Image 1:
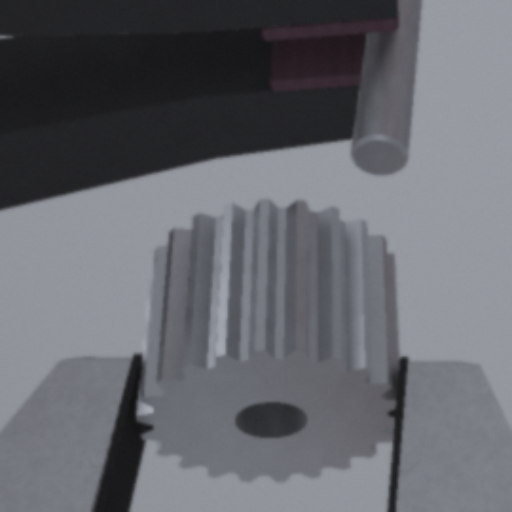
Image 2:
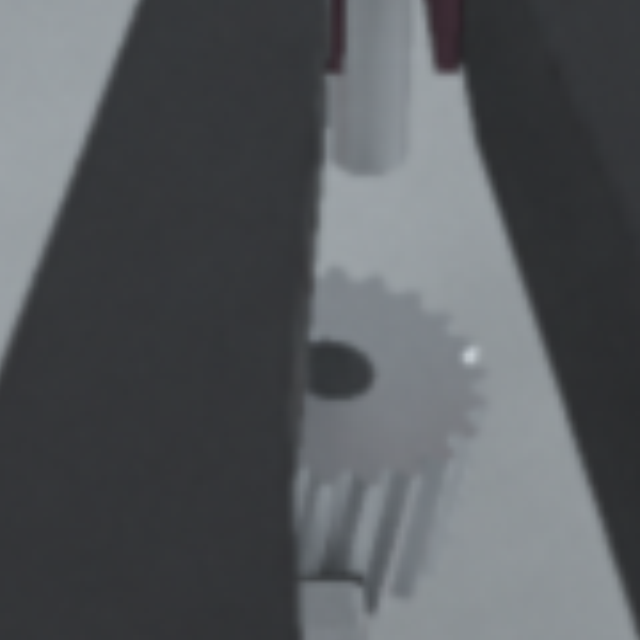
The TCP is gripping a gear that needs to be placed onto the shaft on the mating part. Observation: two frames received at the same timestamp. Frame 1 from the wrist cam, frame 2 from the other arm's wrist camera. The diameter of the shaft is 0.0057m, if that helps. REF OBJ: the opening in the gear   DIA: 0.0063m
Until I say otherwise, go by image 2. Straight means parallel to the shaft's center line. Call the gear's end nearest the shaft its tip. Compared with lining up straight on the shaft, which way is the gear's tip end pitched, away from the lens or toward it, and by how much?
Toward the lens, 5.1°

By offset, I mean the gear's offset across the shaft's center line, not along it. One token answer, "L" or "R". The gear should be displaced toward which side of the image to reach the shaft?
R

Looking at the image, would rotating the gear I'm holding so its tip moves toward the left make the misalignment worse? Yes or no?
No

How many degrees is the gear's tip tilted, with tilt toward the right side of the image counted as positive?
7.2°

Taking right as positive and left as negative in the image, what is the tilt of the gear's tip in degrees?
7.2°

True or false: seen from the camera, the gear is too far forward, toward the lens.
True
